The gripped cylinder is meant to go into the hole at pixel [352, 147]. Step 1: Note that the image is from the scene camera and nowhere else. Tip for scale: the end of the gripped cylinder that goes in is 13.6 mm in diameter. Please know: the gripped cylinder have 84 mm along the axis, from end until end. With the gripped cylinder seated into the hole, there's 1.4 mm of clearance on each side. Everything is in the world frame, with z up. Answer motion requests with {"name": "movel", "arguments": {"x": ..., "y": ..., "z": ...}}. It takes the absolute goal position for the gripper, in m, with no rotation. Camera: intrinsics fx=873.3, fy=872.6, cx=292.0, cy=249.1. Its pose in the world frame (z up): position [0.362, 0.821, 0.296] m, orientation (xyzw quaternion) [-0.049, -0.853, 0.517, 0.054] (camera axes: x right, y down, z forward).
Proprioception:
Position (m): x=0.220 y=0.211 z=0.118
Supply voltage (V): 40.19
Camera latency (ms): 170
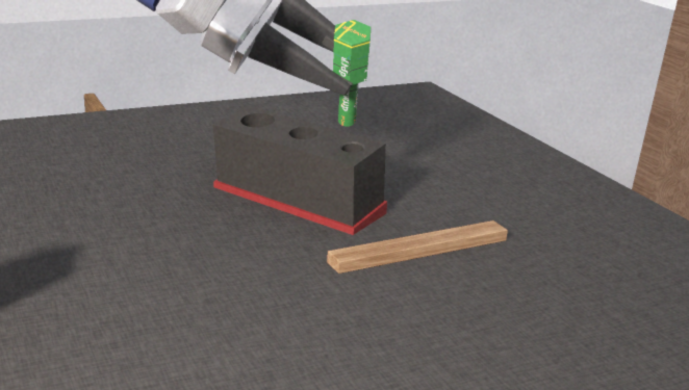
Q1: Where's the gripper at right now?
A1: x=0.220 y=0.211 z=0.118
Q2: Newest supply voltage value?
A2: 40.19 V
